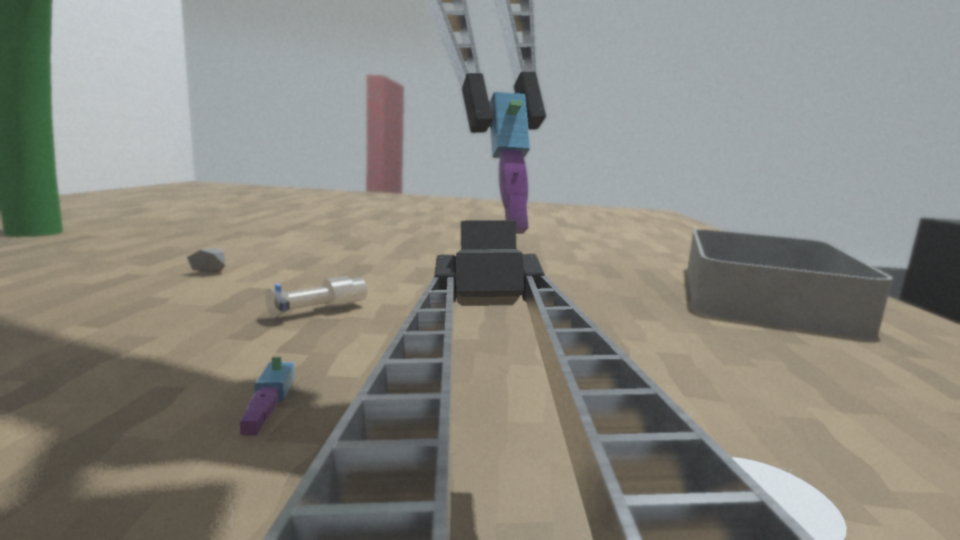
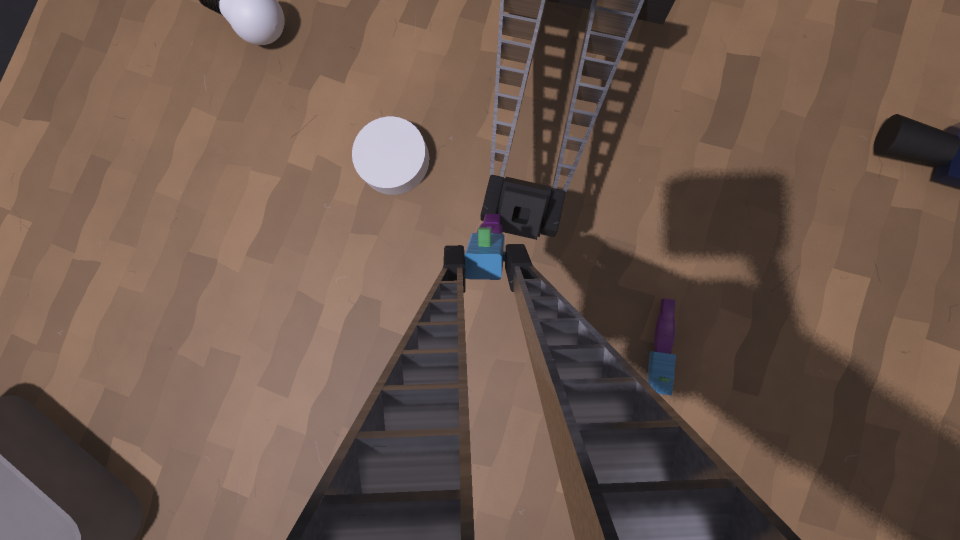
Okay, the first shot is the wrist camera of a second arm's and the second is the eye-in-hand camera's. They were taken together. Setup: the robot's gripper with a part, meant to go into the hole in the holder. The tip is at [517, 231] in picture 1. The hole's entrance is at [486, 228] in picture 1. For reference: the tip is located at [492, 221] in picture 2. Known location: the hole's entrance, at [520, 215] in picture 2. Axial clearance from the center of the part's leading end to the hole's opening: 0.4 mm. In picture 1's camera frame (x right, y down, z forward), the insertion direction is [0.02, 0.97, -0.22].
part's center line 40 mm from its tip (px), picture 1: [508, 123]
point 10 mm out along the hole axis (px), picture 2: [519, 221]
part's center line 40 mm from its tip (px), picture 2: [485, 256]
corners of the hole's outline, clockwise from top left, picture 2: [514, 205], [530, 209], [527, 225], [511, 221]
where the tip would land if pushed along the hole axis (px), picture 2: [492, 221]
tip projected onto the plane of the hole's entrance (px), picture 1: [517, 232]

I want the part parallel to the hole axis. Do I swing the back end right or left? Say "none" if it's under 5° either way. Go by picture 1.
none

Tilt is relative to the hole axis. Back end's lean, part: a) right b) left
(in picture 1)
b

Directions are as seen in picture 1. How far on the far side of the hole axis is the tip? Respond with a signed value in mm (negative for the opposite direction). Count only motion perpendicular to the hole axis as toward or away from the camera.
5.7

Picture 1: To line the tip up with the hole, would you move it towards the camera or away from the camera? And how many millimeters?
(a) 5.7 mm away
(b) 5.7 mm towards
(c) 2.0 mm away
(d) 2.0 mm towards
b

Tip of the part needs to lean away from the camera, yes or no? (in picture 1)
Yes

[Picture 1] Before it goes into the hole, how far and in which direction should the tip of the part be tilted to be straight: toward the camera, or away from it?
2° away from the camera

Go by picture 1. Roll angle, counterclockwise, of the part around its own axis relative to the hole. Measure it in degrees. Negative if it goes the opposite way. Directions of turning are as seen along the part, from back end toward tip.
12

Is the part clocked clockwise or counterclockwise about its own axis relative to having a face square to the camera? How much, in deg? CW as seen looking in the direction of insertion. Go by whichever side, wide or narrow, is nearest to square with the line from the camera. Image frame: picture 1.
counterclockwise, 19°

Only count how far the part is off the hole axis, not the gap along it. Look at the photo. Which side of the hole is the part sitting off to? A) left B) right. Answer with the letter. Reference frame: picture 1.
B
